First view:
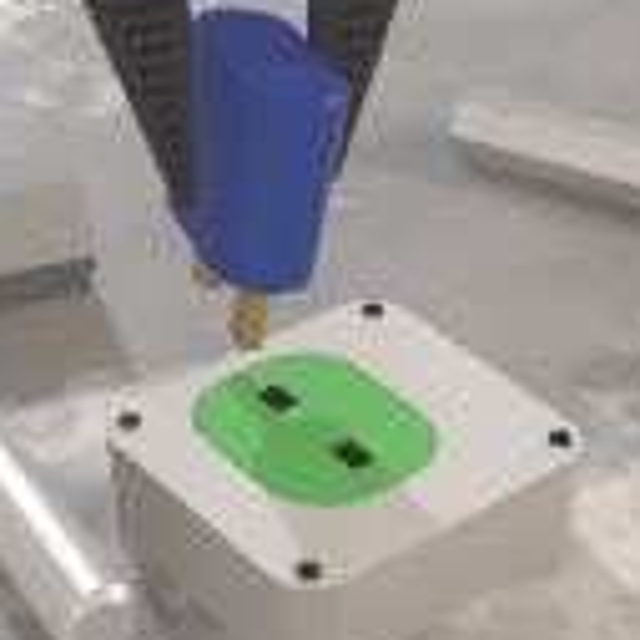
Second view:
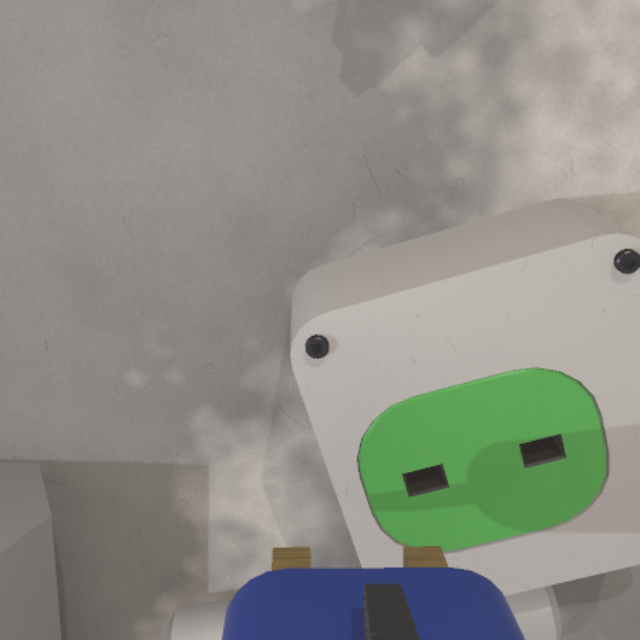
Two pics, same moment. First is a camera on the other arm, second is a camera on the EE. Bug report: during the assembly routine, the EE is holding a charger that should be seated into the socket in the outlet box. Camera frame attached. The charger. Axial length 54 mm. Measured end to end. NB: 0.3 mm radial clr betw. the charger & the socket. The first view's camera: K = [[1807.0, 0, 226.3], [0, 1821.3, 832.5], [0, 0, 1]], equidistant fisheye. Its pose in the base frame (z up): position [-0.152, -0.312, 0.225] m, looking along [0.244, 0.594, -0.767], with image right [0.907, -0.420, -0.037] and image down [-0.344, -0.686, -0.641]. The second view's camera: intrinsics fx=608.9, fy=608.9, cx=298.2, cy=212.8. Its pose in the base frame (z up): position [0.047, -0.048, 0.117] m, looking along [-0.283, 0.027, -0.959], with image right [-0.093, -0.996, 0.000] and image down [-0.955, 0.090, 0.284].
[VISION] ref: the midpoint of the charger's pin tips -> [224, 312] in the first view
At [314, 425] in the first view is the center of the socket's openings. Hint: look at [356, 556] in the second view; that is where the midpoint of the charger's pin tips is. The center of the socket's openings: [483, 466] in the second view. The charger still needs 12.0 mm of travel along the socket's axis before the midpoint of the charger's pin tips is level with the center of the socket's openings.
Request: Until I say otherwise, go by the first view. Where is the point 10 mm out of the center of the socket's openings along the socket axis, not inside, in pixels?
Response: [313, 381]
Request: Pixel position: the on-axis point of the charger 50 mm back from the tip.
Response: [266, 70]
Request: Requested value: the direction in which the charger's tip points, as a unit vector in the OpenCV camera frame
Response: [-0.15, 0.68, 0.72]
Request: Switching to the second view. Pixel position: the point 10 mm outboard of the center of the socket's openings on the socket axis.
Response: [500, 506]
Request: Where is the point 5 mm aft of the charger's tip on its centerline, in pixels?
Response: [359, 576]
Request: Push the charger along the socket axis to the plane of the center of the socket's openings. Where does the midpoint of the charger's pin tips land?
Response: [350, 503]
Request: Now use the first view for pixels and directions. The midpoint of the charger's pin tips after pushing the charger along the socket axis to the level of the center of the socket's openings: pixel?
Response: [226, 364]
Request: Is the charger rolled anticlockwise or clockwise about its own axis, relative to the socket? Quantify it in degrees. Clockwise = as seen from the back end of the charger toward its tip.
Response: clockwise, 17°
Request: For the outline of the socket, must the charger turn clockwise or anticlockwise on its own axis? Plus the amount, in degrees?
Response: anticlockwise, 17°
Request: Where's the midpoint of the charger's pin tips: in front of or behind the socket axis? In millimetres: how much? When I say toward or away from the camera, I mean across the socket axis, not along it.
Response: behind, 20.1 mm
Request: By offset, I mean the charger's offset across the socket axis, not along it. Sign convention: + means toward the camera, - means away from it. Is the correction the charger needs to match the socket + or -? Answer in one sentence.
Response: The correction is +.
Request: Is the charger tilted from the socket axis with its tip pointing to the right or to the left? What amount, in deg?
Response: left, 11°
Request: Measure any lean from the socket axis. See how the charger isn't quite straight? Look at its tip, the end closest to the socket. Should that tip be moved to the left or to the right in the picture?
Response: Right
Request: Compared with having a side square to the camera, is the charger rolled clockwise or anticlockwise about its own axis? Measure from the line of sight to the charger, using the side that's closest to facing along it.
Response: anticlockwise
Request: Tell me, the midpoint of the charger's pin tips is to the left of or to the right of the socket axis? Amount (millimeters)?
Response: left, 16.1 mm
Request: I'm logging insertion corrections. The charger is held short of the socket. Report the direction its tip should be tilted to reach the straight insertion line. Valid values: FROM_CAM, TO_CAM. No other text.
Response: FROM_CAM
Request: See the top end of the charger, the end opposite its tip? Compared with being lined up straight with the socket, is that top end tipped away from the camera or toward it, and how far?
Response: Away from the camera, 3 degrees.
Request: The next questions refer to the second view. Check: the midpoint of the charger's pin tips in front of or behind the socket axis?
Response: behind
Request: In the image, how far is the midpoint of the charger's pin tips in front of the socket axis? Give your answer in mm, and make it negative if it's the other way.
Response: -1.7
